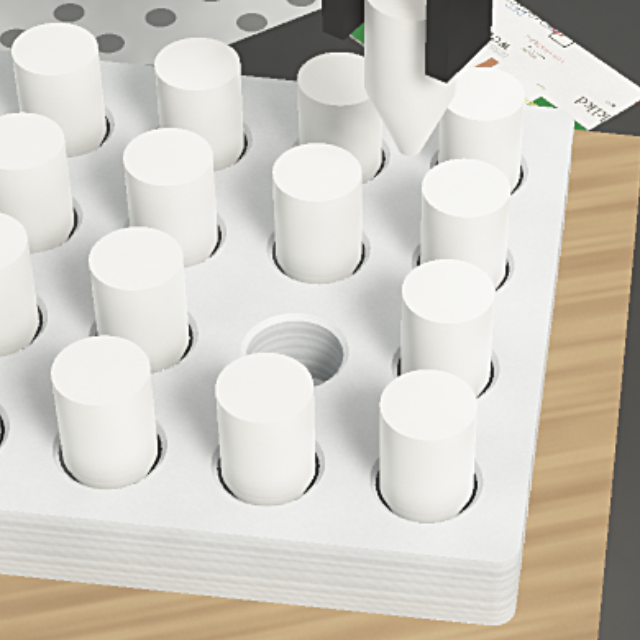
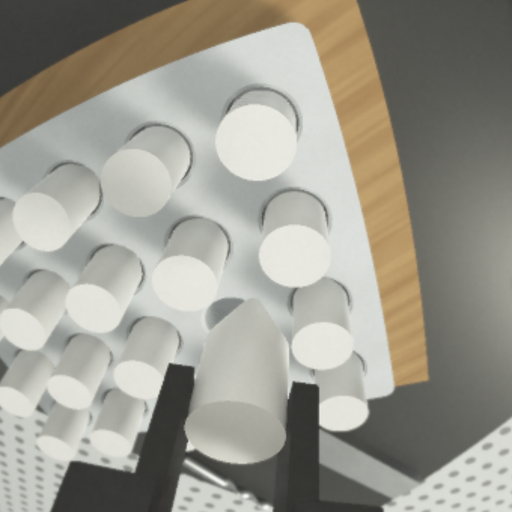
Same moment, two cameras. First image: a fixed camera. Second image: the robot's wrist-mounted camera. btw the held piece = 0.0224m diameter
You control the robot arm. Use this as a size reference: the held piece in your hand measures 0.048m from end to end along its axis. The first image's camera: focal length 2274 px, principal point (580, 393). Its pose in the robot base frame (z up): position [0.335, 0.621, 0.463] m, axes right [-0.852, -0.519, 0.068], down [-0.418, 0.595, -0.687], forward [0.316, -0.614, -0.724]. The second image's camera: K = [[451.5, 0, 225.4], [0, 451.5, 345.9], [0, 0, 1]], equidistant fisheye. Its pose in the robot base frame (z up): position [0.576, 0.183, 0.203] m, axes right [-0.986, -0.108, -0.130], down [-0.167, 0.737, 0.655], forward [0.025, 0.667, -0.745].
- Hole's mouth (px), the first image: (294, 351)
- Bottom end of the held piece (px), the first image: (409, 148)
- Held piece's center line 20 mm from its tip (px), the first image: (410, 85)
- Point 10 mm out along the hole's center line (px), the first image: (293, 322)
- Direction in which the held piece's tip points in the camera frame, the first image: [-0.07, 0.68, 0.73]
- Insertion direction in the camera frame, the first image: [-0.07, 0.69, 0.72]
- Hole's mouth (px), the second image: (232, 322)
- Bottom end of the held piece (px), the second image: (252, 305)
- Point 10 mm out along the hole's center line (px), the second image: (229, 337)
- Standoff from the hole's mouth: 41.2 mm
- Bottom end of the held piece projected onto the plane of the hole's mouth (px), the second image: (261, 241)
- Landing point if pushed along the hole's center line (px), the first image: (407, 269)
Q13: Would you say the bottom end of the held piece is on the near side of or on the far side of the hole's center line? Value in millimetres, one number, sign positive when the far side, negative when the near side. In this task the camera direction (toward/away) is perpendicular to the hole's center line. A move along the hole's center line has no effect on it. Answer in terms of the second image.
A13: -40.7
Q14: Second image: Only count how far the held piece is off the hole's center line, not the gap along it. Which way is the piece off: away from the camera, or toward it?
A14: toward
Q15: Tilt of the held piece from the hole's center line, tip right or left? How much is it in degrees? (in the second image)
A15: 0.3° left
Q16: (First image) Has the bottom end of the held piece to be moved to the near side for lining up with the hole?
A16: Yes
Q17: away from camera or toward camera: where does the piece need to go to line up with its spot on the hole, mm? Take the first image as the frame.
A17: toward camera, 29.5 mm
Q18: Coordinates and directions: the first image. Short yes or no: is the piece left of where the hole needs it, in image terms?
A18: No
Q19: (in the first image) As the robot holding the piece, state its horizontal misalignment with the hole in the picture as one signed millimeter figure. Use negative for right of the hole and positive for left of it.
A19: -28.7 mm
